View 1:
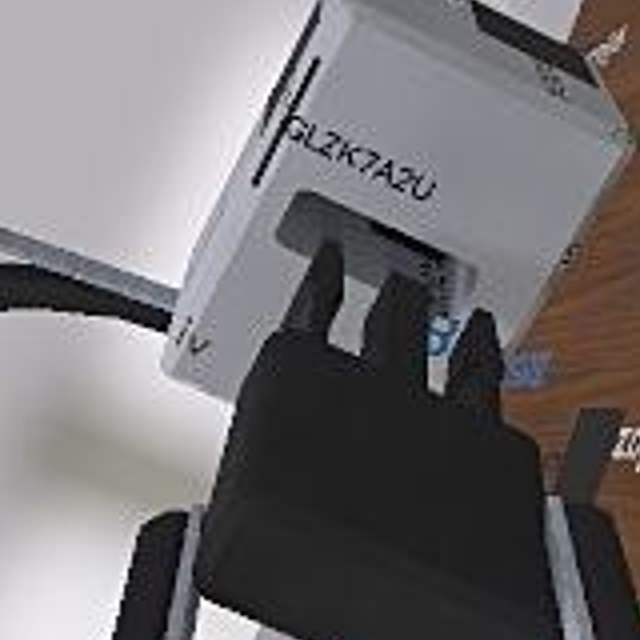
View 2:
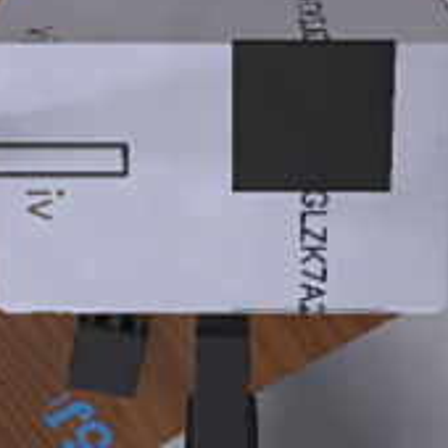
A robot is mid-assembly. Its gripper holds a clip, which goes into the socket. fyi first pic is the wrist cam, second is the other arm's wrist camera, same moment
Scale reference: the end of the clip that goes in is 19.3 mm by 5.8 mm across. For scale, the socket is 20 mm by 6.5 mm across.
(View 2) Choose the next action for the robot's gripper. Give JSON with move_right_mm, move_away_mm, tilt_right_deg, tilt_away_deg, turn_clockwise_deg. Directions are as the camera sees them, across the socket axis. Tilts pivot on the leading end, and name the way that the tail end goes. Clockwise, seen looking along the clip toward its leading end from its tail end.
{"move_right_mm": 0.1, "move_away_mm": -1.9, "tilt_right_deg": 1, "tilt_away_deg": 3, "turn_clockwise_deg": 1}

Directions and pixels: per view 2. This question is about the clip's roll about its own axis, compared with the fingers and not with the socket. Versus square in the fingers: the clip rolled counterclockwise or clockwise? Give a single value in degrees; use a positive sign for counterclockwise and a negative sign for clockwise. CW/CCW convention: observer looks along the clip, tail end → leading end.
-27

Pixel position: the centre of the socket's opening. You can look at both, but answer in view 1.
(378, 255)

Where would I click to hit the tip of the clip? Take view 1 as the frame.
(396, 301)

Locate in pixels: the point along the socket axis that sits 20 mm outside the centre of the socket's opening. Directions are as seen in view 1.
(380, 355)

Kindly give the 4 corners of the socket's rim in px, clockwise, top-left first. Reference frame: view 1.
(299, 184), (484, 270), (453, 324), (270, 241)

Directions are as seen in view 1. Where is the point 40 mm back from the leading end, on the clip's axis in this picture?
(381, 569)

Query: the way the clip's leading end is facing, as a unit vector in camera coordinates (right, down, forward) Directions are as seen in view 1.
[0.04, -0.31, 0.95]

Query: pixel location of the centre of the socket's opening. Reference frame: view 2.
(223, 229)

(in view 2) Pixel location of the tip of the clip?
(223, 283)

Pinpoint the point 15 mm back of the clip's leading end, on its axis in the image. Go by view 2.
(221, 405)

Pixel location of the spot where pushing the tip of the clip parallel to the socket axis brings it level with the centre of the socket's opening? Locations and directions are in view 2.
(223, 219)

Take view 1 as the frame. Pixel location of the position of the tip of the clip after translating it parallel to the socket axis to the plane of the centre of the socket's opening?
(394, 264)

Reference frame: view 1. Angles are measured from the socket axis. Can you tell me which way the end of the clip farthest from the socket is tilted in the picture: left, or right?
Left

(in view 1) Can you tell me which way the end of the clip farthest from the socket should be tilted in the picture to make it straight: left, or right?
Right
